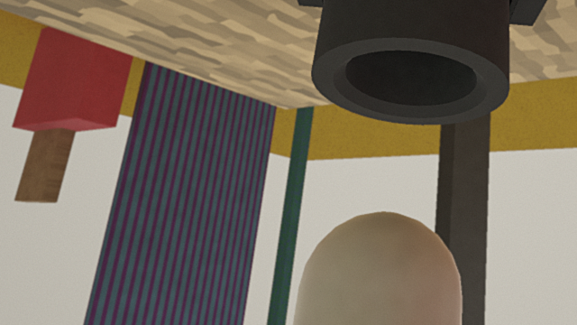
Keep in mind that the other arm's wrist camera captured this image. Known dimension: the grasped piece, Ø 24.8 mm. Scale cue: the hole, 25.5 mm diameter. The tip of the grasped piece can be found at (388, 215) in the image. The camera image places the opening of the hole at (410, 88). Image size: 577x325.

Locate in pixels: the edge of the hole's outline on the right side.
(476, 94)
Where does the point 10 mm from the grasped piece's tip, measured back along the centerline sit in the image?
(382, 280)
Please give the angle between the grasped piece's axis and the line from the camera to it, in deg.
78
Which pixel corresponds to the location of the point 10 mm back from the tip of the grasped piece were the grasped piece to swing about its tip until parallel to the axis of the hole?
(382, 280)
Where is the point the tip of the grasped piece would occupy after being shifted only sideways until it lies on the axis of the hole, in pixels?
(398, 222)
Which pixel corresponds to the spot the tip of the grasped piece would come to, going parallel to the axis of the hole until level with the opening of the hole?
(401, 75)
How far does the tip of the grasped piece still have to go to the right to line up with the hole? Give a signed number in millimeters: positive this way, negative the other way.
2
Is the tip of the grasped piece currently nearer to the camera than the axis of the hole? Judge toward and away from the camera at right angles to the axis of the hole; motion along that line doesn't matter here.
Yes
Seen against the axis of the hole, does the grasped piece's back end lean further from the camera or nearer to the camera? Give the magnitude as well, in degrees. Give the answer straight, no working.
0°
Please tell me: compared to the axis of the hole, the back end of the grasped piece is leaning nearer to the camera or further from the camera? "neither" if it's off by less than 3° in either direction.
neither
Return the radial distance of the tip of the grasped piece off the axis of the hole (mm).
6
